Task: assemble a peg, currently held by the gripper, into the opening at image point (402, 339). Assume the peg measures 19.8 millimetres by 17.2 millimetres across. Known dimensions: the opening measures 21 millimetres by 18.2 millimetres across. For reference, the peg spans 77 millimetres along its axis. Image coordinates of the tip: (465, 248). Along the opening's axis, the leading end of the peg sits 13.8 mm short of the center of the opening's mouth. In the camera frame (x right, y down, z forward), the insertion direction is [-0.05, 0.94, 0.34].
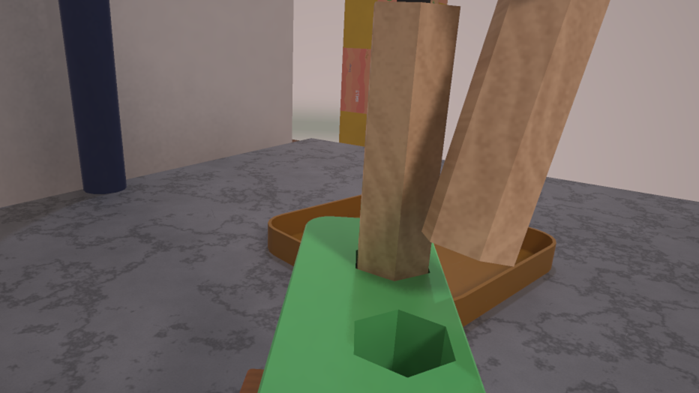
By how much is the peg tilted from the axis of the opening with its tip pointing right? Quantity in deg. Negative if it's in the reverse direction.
-11
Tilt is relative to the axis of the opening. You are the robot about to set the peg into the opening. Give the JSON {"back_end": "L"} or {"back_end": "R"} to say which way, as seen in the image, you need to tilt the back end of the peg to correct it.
{"back_end": "L"}
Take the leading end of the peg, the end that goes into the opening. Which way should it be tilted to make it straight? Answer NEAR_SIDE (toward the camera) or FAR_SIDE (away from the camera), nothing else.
FAR_SIDE
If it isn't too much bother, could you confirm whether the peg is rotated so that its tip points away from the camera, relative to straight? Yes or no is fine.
No
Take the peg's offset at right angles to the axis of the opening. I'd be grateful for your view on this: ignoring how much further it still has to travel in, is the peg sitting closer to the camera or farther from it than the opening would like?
farther
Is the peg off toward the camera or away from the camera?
away from the camera
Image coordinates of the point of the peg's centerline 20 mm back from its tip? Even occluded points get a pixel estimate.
(498, 153)
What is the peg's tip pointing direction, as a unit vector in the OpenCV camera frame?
[-0.29, 0.95, 0.14]
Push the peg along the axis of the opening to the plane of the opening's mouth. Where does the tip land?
(456, 306)
